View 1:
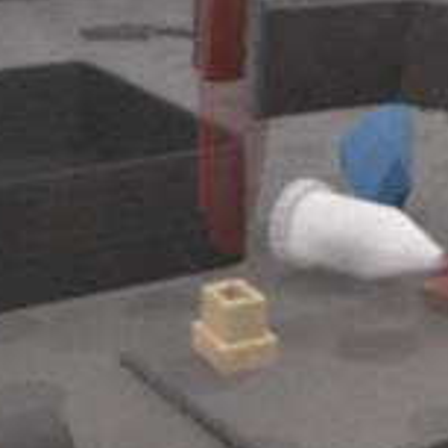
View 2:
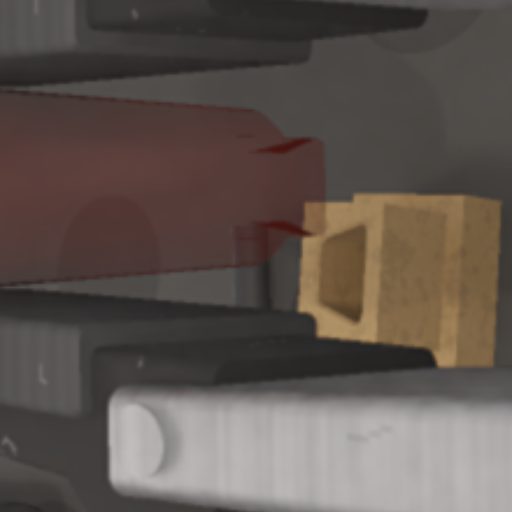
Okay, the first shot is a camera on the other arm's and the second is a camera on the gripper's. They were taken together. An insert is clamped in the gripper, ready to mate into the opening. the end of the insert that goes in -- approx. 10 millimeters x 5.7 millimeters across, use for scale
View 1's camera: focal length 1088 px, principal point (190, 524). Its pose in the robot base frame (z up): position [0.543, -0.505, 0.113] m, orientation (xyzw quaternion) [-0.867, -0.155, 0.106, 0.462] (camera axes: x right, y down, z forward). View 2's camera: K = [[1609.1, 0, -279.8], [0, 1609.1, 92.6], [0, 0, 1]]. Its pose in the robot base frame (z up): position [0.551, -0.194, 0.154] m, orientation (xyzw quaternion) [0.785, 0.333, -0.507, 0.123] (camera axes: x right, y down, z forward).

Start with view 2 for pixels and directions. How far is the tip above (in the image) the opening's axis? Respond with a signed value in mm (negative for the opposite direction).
+8.2
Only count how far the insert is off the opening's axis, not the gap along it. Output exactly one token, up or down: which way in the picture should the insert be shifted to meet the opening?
down
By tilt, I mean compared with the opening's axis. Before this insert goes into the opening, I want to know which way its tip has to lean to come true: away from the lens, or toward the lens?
Toward the lens
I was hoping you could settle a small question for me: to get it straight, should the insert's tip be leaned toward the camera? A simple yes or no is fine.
Yes
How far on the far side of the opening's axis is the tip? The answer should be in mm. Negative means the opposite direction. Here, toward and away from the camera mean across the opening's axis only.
-1.5
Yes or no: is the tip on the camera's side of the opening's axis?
yes
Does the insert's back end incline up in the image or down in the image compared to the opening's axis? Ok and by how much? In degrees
down, 7 degrees
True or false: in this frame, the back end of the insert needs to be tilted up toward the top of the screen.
True
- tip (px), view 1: (227, 246)
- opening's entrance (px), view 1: (233, 292)
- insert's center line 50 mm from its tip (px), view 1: (237, 24)
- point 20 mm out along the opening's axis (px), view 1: (231, 208)
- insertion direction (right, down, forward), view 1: [0.04, 0.83, 0.55]
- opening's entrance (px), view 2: (339, 272)
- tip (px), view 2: (304, 187)
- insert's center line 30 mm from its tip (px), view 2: (81, 187)
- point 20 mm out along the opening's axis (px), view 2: (199, 253)
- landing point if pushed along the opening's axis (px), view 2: (361, 196)
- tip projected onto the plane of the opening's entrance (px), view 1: (228, 280)
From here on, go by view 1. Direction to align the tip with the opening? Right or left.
right
